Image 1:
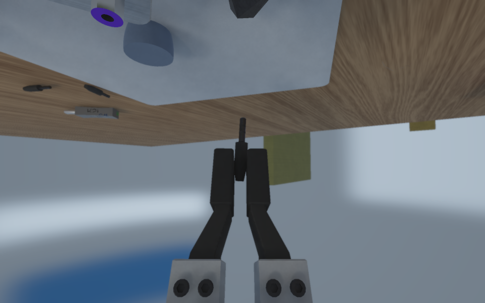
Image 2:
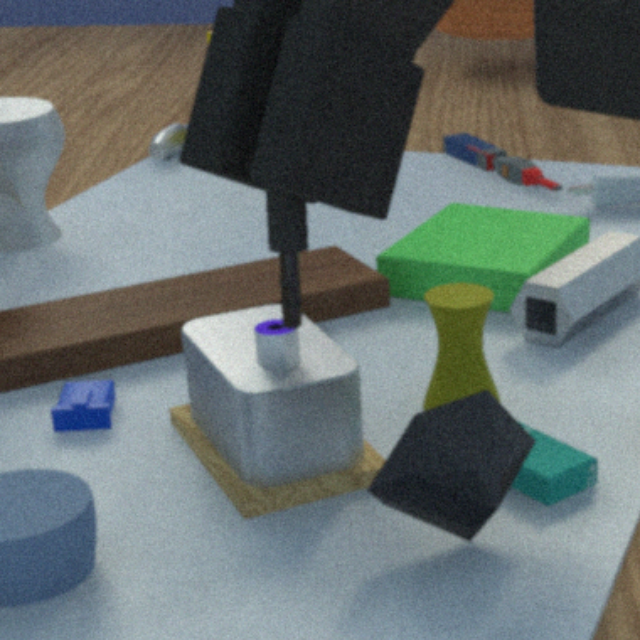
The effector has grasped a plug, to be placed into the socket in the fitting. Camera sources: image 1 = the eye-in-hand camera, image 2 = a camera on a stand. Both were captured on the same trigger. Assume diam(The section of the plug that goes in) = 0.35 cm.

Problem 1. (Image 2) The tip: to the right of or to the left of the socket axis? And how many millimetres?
Right, 3.2 mm
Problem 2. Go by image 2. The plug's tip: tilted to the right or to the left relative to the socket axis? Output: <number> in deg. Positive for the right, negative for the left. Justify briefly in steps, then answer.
Tip at x=292, y=327
20 mm back along its center line: x=287, y=214
If it were straight, that would be at x=283, y=217
The difference has a component of 3.5 px to the right
At about 6.01 px/mm, that's 3.5 / 6.01 = 0.6 mm
Its back end leans asin(0.6 / 20) = 2° that way, so its tip points to the left
=> -2
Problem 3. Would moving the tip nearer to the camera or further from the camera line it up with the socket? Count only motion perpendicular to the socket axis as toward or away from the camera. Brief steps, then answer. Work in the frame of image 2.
Image 2: tip at x=292, y=327, socket at x=276, y=327
Image 1: tip at x=243, y=118, socket at x=107, y=18
Let g be the gap along the axis, d the offset away from image 2's camera, and s the offset to the right in image 2
s ≈ 3.2 mm
In image 2 it looks -0.3 mm out along the axis: 0.93 g + 0.37 d = -0.3
In image 1 it looks 63.5 mm across the axis (right is positive): -0.98 d + 0.18 s = 63.5
Solving: g = 25.2 mm, d = -64.2 mm
=> Further
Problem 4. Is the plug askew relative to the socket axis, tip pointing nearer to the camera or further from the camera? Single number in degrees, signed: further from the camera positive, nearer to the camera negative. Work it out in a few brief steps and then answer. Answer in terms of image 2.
Tip at x=292, y=327
20 mm back along its center line: x=287, y=214
If it were straight, that would be at x=283, y=217
The difference has a component of 3.5 px further from the camera
At about 1.81 px/mm, that's 3.5 / 1.81 = 1.9 mm
Its back end leans asin(1.9 / 20) = 5° that way, so its tip points nearer to the camera
=> -5
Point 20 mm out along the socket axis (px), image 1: x=104, y=73
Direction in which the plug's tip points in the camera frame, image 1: [0.05, -0.99, 0.15]
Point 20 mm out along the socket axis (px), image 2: x=268, y=240
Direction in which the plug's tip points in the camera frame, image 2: [-0.01, 0.95, 0.33]
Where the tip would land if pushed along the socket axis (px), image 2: x=302, y=457
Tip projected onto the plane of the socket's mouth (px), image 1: x=243, y=73
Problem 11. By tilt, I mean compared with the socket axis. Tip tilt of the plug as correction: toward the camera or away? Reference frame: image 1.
As correction, the tip should be tilted 4° toward the camera.
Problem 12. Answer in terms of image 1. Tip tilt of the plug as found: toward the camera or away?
As found, the tip is tilted 4° away from the camera.
